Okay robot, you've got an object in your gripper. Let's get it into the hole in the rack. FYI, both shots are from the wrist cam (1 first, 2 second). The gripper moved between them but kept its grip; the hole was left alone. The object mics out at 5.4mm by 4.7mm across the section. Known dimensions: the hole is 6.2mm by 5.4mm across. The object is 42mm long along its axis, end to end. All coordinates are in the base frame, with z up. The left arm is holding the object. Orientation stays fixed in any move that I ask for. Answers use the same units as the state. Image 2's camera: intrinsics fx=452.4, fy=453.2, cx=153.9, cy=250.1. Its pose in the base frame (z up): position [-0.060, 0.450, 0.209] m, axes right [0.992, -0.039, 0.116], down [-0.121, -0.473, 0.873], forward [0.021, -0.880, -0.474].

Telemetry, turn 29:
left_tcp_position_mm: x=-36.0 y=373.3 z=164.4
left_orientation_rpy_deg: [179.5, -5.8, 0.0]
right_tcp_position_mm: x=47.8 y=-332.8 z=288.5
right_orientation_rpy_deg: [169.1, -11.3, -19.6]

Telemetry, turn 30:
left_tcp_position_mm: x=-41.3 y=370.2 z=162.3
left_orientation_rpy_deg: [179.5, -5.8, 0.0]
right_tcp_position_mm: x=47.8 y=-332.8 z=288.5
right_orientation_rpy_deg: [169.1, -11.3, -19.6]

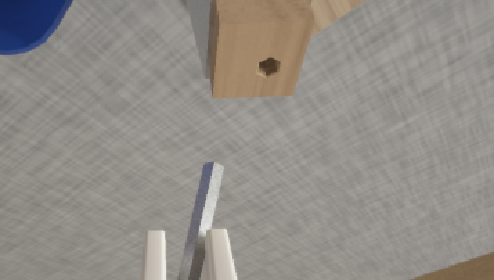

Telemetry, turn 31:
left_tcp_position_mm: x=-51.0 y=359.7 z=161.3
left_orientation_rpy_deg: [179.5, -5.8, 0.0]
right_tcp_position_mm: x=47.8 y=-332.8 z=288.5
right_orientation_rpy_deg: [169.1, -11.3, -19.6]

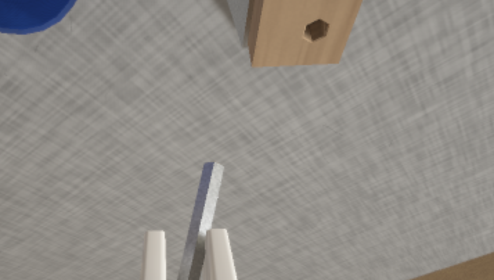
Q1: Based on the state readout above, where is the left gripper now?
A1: x=-51.0 y=359.7 z=161.3
